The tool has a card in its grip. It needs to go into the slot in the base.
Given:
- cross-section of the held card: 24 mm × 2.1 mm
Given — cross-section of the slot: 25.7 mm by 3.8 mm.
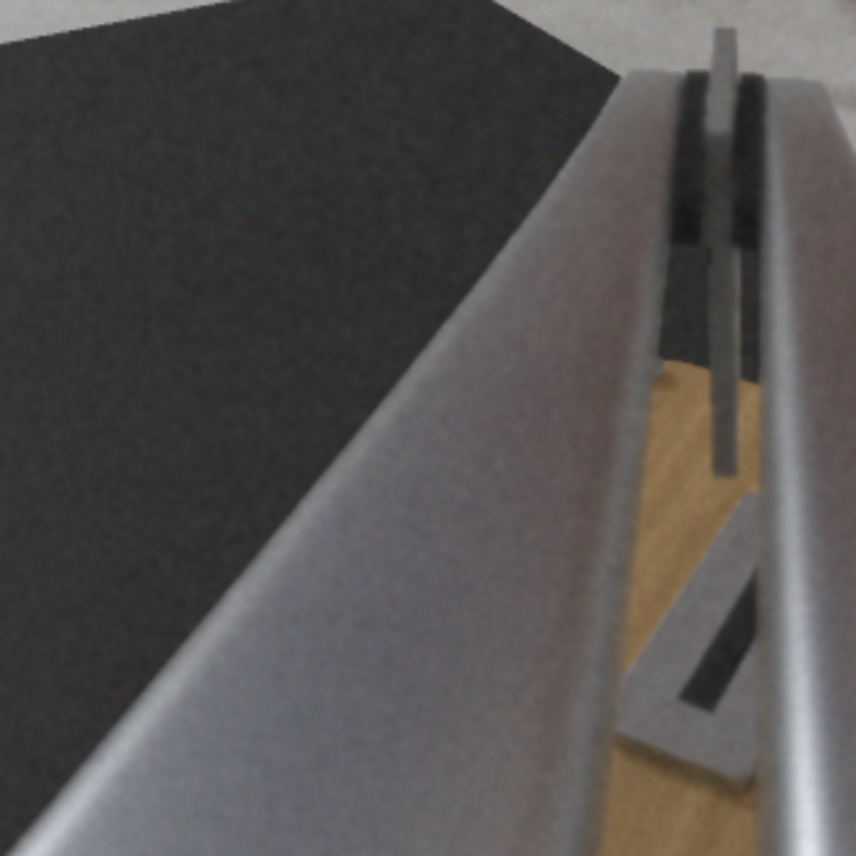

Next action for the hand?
Swing the card's back end 5 degrees right, pivoting on its bottom. Roll it 22 degrees clockwise, as seen from its back end. Move the card 3.8 mm right and 3.9 mm to the far side. Then slide it straight in.

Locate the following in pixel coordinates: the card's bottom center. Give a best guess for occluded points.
(727,399)

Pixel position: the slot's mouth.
(746,617)

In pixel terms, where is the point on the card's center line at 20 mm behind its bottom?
(724,202)

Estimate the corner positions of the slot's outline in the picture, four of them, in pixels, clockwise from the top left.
(775,534), (808,545), (713,712), (676,698)

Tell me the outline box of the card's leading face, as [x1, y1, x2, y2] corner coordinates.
[712, 331, 740, 478]

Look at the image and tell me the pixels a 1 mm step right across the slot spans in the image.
10.0

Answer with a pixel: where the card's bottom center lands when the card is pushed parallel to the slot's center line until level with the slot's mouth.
(705,641)

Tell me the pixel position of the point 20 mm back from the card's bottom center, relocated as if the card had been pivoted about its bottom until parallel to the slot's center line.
(745,206)
